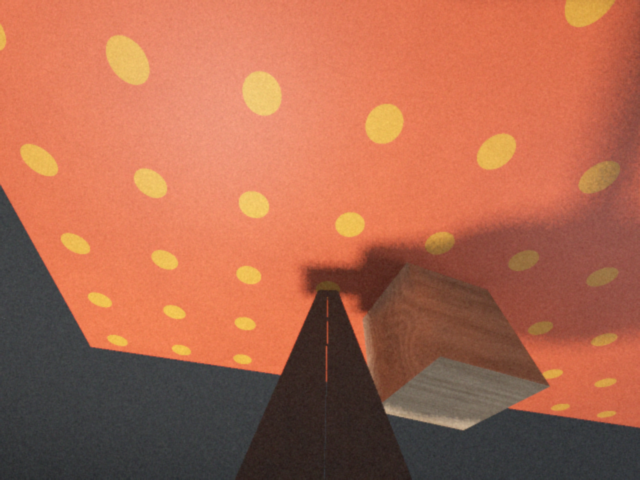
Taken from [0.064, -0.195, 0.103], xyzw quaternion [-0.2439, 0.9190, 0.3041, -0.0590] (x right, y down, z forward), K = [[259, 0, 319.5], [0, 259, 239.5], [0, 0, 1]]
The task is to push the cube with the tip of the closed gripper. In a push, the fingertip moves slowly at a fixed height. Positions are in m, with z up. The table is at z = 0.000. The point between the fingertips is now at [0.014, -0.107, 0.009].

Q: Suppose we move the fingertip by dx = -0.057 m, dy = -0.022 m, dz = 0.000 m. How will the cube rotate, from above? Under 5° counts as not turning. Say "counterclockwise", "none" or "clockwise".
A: clockwise
